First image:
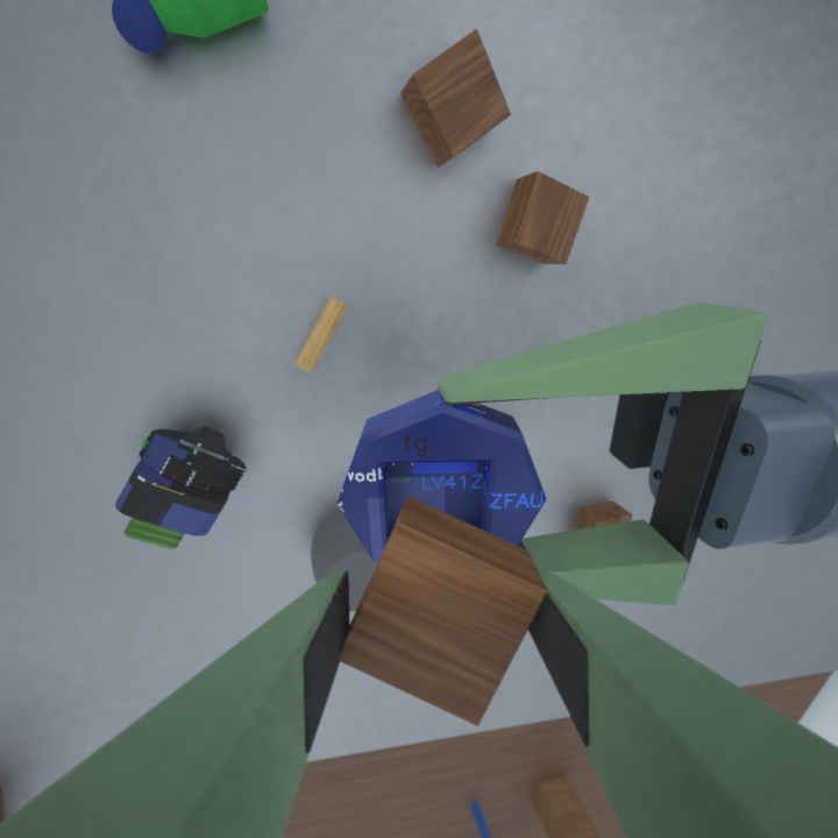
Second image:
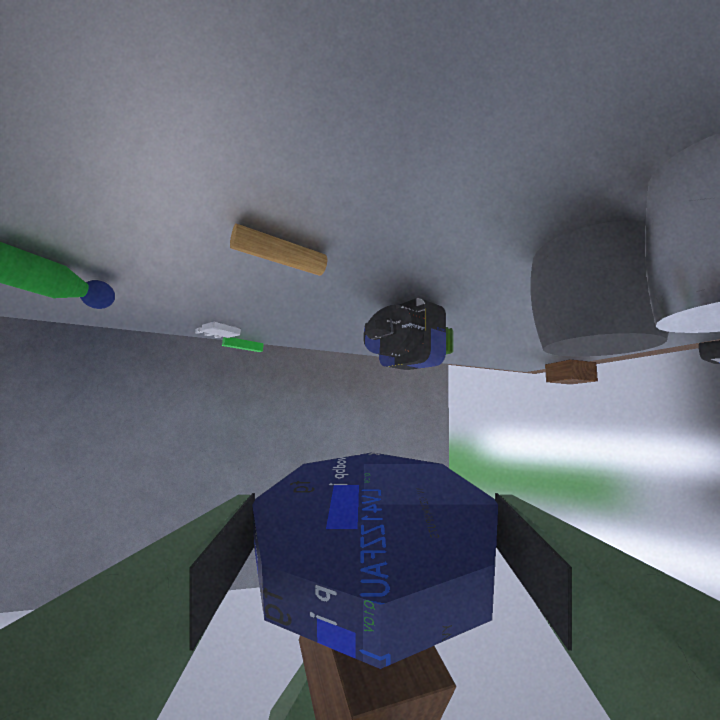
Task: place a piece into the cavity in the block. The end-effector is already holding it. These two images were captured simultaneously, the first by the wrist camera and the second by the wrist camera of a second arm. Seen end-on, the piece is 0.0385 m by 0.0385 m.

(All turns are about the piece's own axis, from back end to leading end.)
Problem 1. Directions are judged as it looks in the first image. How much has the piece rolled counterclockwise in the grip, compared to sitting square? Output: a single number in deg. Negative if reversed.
-25
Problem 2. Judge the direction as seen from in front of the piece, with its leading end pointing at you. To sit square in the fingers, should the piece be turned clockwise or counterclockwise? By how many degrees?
clockwise, 25 deg
